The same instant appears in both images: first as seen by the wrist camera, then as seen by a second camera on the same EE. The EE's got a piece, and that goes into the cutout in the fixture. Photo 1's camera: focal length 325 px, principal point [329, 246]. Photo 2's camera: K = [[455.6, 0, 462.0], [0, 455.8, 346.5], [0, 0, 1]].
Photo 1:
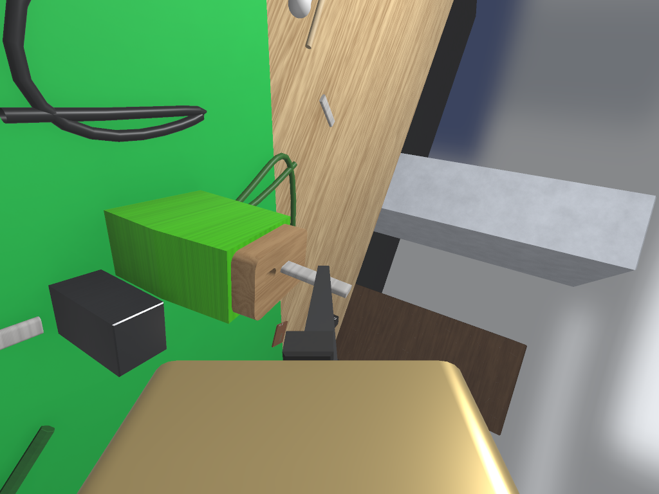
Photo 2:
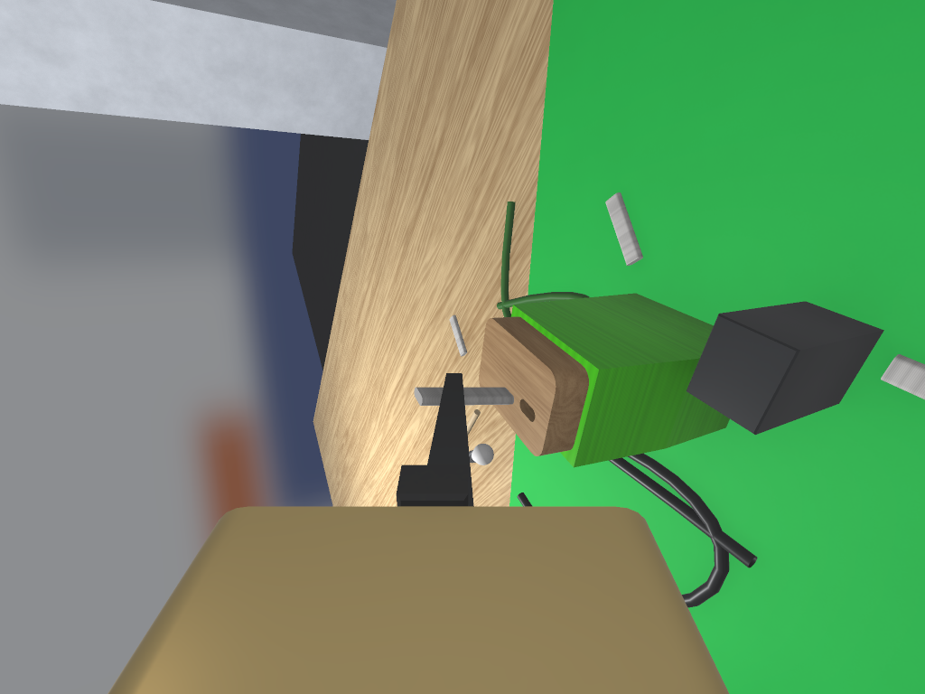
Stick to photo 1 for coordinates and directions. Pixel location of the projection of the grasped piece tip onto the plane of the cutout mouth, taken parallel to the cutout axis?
[281, 265]
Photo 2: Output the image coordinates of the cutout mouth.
[527, 410]
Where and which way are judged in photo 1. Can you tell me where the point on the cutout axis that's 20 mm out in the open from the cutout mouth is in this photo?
[302, 285]
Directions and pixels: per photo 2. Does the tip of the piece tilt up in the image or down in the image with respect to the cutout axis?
Down
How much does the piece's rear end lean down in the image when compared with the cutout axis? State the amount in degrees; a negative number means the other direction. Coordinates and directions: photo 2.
-6
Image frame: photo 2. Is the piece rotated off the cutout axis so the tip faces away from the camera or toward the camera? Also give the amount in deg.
Away, 3 deg
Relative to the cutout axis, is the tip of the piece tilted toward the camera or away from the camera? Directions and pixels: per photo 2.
Away
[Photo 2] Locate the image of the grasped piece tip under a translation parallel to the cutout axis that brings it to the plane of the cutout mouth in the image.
[512, 395]
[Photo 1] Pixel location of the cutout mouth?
[270, 275]
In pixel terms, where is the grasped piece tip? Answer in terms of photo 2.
[508, 395]
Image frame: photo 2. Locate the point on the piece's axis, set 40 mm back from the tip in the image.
[420, 396]
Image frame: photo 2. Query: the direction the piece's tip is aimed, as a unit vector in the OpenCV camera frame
[0.91, 0.04, 0.40]
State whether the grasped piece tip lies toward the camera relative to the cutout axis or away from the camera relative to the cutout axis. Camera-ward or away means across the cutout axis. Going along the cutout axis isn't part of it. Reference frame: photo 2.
Away
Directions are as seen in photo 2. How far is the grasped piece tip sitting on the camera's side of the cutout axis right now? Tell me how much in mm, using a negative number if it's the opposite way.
-11
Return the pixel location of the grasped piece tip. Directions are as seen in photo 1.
[284, 266]
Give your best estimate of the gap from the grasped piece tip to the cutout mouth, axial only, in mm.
2 mm
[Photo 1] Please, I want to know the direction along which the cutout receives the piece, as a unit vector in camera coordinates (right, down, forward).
[-0.92, -0.24, 0.30]
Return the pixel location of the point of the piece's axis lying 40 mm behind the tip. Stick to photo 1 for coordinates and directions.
[347, 291]
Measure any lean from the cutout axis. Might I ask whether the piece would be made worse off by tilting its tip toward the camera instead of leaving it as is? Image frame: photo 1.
Yes
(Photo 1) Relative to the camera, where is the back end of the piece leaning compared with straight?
Away from the camera
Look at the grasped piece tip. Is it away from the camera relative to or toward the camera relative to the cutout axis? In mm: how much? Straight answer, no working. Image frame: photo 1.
Away, 11 mm
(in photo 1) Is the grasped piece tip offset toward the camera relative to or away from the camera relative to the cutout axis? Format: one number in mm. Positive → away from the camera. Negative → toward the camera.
11
